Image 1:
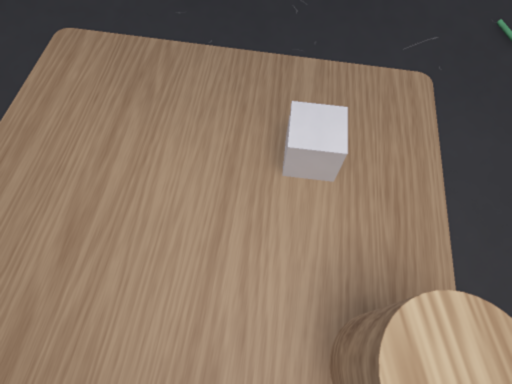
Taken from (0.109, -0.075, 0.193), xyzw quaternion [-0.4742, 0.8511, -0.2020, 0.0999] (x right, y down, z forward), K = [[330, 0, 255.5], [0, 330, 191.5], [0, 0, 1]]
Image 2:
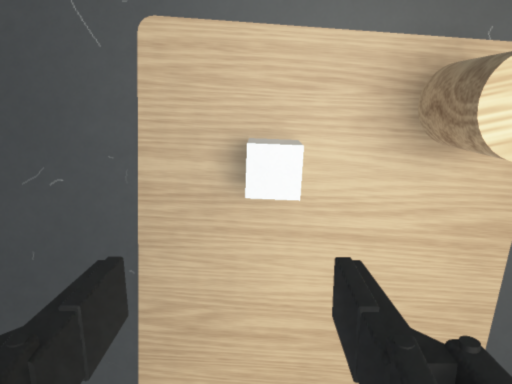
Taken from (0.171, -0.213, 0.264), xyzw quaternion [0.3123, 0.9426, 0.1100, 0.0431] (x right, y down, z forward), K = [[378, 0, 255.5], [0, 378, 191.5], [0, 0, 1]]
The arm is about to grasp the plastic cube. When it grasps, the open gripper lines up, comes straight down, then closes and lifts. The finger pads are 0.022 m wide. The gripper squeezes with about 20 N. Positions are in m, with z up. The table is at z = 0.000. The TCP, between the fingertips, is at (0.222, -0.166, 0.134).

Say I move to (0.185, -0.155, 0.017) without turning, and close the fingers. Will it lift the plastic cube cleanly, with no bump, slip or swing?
Yes
